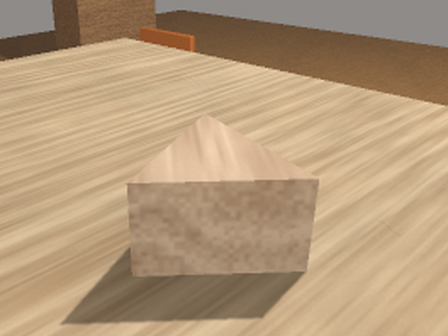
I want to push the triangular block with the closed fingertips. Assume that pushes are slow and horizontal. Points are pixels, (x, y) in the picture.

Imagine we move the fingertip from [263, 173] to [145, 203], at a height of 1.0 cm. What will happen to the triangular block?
It slides, and turns counterclockwise by about 70° (seen from above).
